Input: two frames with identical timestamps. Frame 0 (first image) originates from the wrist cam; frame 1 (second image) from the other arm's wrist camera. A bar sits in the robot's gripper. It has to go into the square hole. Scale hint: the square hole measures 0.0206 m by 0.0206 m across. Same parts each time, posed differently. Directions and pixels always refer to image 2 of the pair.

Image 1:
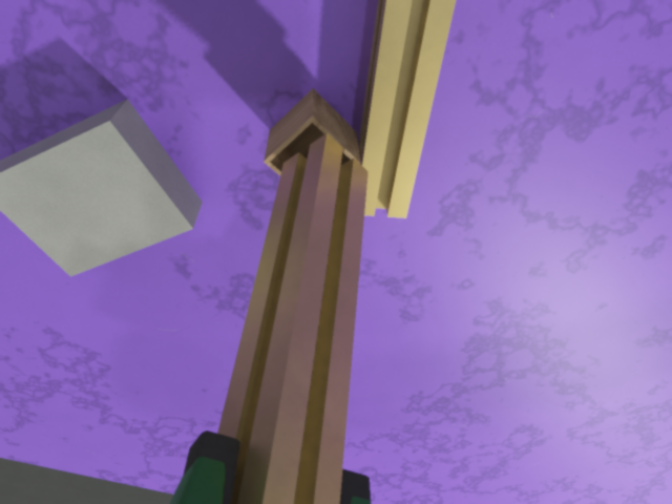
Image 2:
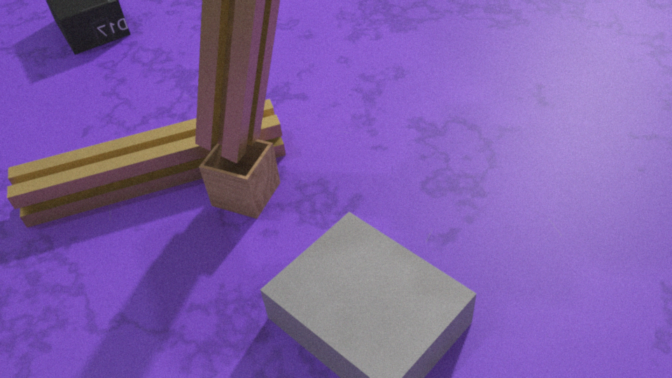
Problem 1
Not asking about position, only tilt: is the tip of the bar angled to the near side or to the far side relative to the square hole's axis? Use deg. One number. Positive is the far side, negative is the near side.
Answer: 5
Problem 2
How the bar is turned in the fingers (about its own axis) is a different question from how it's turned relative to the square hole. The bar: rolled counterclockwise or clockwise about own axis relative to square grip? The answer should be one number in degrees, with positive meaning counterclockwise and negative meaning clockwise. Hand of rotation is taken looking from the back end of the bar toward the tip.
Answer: -17
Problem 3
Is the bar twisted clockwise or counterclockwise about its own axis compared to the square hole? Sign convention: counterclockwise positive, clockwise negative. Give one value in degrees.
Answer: -1
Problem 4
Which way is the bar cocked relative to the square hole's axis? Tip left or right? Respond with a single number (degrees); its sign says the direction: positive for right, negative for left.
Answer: -14
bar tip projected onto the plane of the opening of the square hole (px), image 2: (230, 149)
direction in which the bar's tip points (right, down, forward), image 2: [-0.20, 0.66, 0.72]

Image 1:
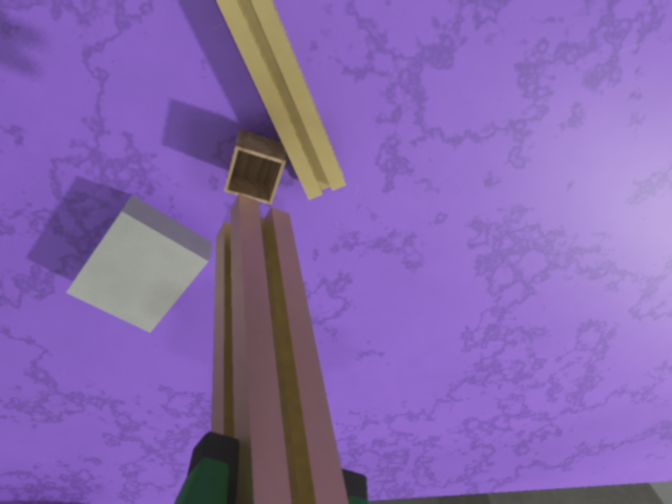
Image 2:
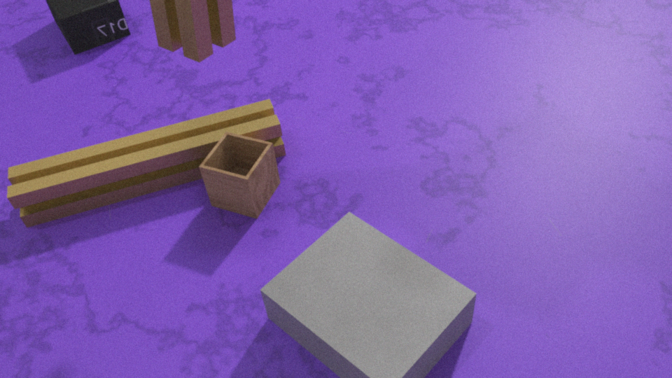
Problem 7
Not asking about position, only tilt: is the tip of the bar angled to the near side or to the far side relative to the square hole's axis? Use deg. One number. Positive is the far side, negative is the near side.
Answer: -3
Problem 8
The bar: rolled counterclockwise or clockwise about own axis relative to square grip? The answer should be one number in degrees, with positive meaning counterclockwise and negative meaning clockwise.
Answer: 0
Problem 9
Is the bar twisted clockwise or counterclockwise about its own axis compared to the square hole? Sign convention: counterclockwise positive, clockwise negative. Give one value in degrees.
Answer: -10
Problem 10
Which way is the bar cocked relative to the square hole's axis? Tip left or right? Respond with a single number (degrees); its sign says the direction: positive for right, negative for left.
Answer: -6
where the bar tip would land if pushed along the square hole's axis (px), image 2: (227, 151)
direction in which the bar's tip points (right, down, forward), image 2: [-0.02, 0.74, 0.67]

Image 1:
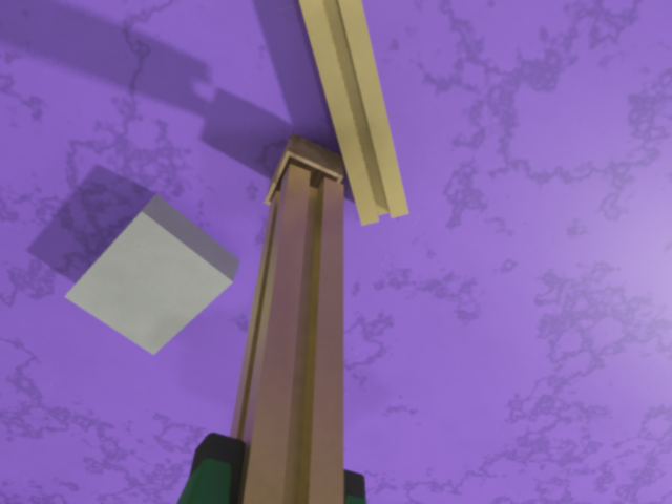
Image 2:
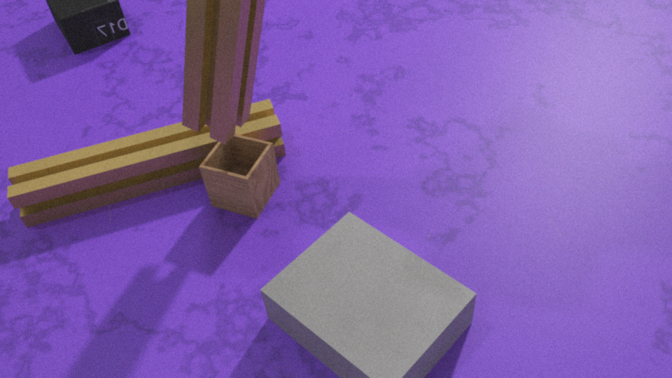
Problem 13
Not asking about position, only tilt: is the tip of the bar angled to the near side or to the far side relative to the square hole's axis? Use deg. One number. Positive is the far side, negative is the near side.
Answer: 5
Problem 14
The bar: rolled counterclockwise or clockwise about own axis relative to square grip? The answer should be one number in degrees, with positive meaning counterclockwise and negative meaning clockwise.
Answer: 5
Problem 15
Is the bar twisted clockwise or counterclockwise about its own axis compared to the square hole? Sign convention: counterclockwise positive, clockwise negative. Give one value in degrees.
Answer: 0
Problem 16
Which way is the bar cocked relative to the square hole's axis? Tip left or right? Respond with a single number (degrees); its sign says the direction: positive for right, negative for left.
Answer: -15
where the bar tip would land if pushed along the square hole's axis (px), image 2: (225, 152)
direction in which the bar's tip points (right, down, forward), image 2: [-0.21, 0.67, 0.72]

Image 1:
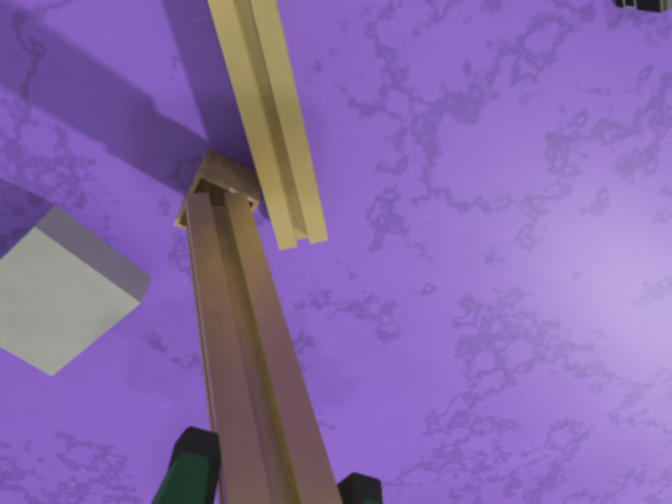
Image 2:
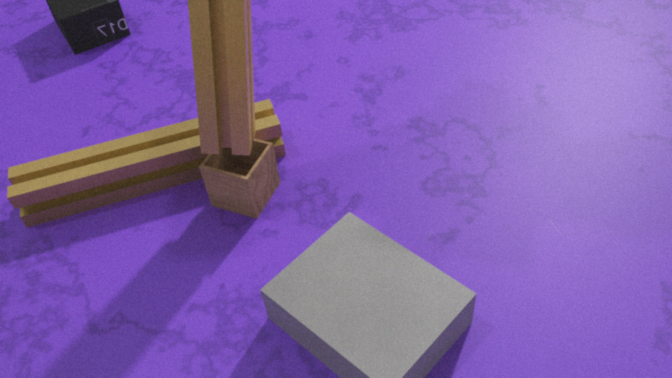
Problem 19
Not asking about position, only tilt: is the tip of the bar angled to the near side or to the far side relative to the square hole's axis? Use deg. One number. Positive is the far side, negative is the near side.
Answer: -11
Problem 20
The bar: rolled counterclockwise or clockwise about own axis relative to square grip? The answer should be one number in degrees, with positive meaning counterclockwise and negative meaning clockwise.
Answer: 22
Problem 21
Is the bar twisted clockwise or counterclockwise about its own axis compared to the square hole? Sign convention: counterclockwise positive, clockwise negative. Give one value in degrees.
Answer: 23
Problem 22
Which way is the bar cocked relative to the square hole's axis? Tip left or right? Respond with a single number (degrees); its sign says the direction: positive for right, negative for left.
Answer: -10
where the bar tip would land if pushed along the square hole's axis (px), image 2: (232, 153)
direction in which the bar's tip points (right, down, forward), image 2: [-0.04, 0.83, 0.55]

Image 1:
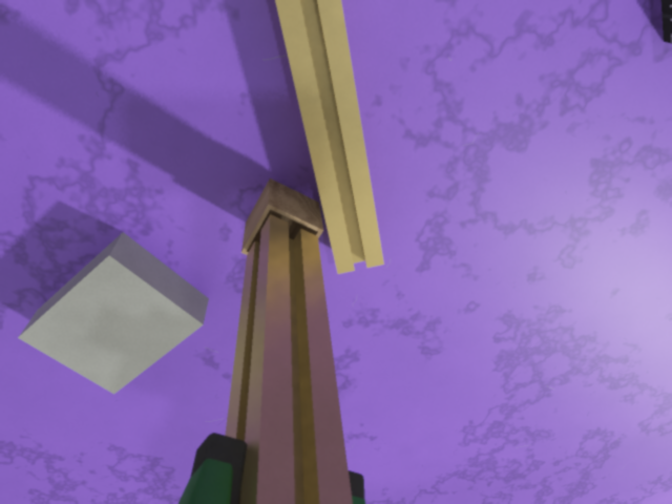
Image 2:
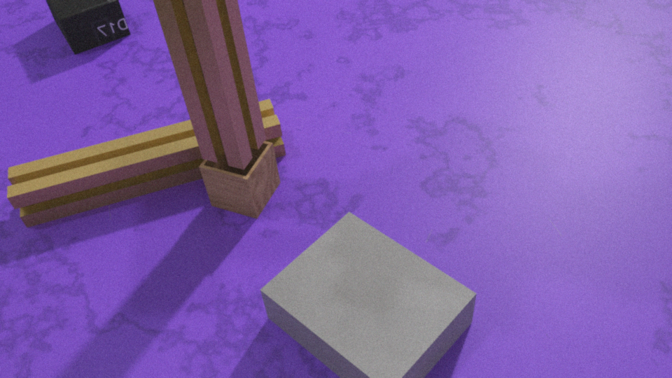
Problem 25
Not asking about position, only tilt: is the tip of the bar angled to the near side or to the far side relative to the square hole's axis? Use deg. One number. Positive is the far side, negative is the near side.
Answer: 0
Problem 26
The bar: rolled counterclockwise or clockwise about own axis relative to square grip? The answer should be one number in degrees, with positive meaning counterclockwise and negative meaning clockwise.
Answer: 0
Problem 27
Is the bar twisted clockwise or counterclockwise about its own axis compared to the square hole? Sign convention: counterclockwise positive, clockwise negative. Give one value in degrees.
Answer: 0
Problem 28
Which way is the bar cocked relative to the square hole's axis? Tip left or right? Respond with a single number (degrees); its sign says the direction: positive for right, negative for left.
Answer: 0
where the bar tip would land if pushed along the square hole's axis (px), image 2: (236, 154)
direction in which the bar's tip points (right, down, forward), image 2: [0.07, 0.69, 0.73]

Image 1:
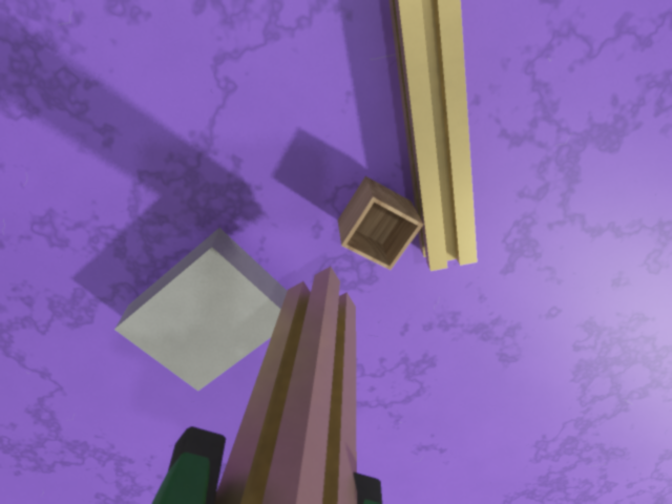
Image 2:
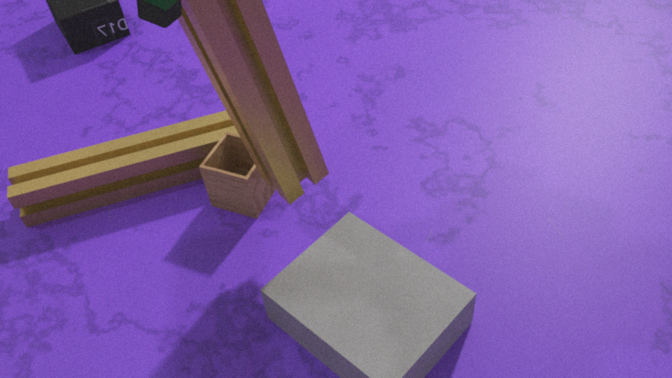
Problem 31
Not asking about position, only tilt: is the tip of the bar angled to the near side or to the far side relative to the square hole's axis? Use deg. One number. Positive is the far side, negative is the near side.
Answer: 5
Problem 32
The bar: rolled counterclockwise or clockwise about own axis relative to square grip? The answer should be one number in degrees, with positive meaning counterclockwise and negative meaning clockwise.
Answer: -30
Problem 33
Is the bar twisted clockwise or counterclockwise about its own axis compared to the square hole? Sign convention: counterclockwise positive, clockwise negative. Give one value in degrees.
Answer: -29
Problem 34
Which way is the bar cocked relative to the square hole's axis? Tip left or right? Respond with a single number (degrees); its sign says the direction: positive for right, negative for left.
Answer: 10
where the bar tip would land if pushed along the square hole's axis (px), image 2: (296, 186)
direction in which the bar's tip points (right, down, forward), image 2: [0.22, 0.58, 0.78]
